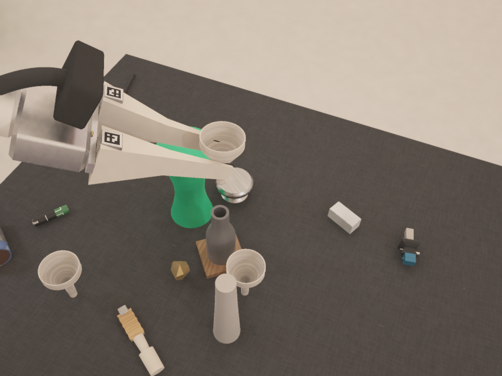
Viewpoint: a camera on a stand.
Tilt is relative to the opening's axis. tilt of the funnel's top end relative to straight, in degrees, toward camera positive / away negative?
-3°
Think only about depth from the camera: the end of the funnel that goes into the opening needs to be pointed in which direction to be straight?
Away from the camera
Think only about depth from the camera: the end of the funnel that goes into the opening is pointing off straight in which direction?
Toward the camera
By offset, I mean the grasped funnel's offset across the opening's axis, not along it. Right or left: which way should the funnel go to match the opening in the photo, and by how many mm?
Left, 1.8 mm
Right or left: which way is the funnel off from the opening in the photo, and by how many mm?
Right, 1.8 mm
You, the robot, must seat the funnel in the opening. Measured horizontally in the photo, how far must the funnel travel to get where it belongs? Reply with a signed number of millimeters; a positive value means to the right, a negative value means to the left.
-1.8 mm
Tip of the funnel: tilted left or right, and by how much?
Left by 2°
